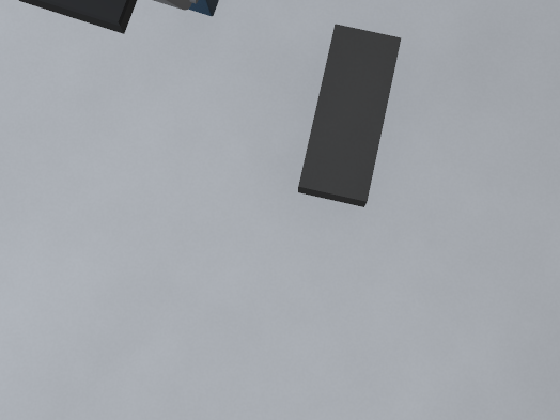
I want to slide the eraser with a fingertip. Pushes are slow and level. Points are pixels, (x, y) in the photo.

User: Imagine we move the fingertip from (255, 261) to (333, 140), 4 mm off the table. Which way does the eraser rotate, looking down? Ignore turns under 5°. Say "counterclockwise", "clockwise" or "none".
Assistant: none

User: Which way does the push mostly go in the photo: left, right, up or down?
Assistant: up
